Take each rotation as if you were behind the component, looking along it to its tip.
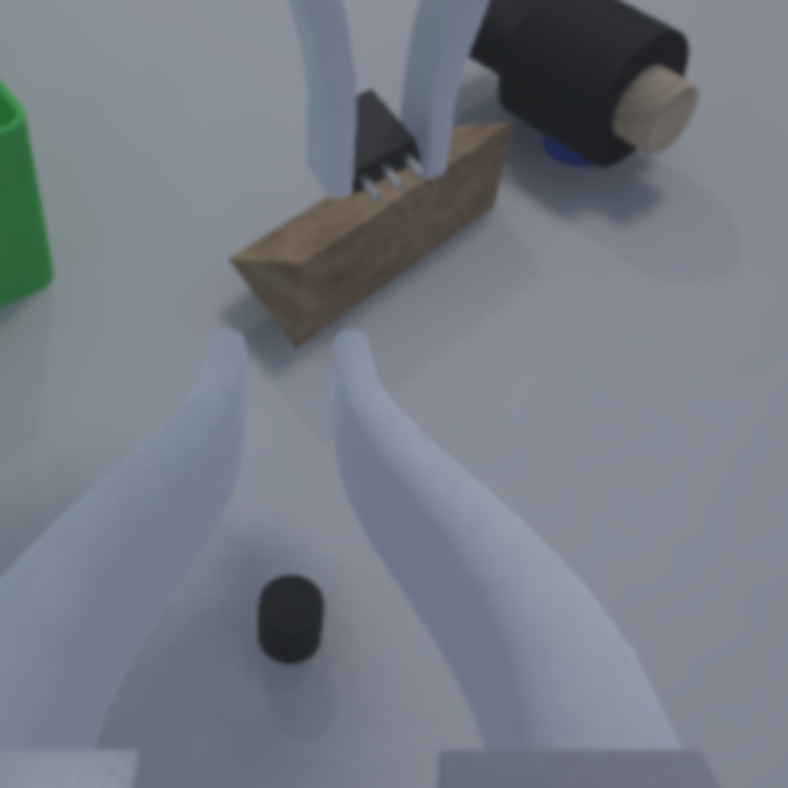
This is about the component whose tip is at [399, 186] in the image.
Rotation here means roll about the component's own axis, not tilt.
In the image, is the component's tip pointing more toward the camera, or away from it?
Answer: Toward
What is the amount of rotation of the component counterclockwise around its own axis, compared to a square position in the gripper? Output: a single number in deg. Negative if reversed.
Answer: -18
